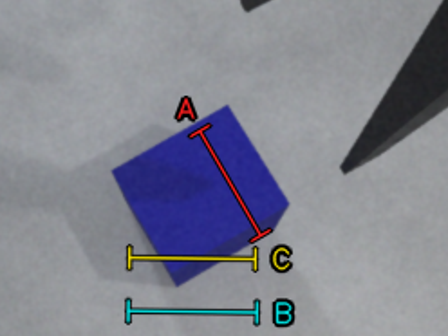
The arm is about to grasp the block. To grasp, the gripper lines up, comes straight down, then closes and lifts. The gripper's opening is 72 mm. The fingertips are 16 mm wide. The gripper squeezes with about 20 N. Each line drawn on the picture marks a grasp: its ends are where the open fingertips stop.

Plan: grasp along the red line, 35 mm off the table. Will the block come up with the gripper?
Yes.
